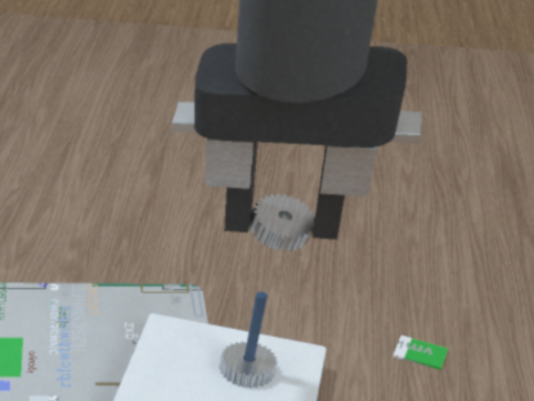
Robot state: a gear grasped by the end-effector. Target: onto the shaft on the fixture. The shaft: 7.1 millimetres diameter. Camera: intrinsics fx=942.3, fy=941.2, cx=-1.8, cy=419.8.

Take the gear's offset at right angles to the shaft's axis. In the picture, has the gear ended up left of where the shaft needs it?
No
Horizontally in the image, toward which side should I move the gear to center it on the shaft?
The left.
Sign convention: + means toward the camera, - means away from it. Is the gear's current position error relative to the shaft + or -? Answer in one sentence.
The error is +.
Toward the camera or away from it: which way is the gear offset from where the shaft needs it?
Toward
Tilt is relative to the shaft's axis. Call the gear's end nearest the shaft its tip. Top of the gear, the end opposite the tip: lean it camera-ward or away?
Away
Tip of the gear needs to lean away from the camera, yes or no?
No
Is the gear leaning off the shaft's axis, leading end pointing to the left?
yes
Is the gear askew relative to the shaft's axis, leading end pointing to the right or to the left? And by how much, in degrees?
10.0 degrees left
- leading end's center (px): (279, 229)
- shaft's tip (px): (261, 295)
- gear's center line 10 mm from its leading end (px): (284, 216)
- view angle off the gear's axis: 49.8 degrees
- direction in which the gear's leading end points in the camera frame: [-0.08, 0.56, 0.83]
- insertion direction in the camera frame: [0.03, 0.72, 0.69]
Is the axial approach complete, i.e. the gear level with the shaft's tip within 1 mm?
no
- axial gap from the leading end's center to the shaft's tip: 0.0492 m
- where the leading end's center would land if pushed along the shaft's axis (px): (265, 298)
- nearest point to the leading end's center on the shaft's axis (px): (275, 226)
